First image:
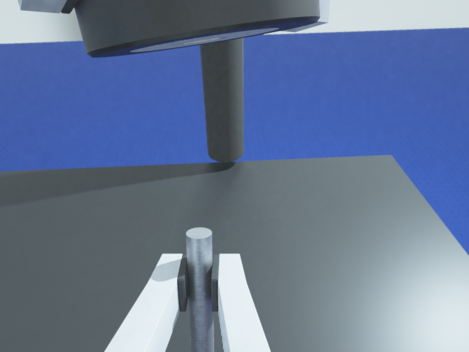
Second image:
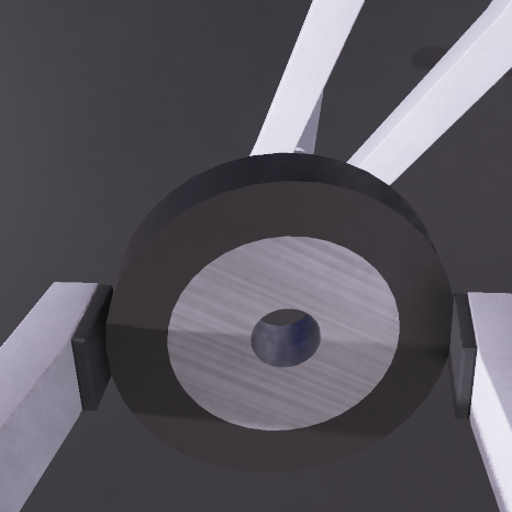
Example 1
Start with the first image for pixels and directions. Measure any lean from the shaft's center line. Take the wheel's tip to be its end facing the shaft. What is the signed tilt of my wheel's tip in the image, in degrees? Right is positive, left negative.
9°

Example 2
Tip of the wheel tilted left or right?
Right

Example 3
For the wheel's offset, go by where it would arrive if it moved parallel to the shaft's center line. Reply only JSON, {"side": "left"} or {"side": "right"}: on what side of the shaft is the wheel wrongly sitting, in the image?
{"side": "right"}

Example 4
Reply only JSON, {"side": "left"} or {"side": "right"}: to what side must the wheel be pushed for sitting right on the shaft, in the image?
{"side": "left"}

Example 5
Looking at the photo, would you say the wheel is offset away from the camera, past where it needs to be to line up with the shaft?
No
